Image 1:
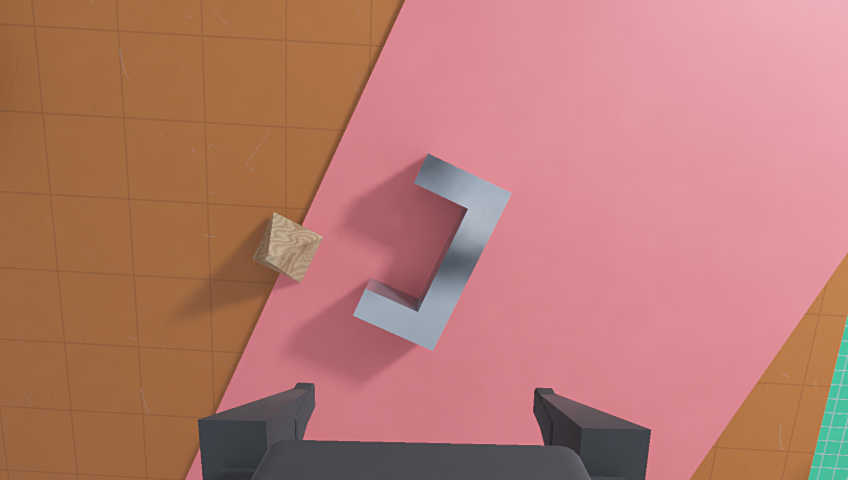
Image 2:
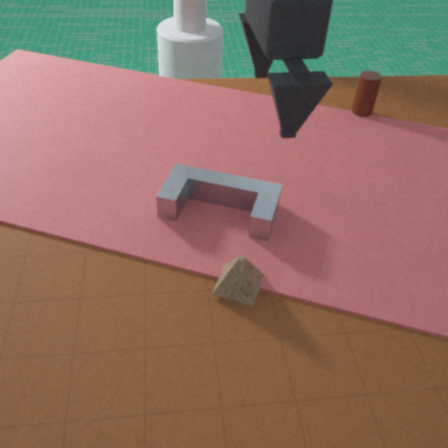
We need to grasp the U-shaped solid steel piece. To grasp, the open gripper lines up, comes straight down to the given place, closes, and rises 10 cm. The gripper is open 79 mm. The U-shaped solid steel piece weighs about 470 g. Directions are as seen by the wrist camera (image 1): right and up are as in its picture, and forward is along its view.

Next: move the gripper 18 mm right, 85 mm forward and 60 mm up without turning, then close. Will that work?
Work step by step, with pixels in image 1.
Open fingertips: (385, 233) and (526, 236)
Their height above the table: 8 mm
Way in: clear.
The fingers overlap it by 15 mm from their tips.
Width at the pads: 22 mm
Once gripped, the pads press on it head-on.
Weight: about 470 g
Center of mass: (440, 256), 18 mm horizontally from the middle of where it's gripped
The pads can hold that.
Answer: Yes

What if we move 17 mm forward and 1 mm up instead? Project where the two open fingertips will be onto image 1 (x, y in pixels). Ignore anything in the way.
(325, 376) and (522, 381)
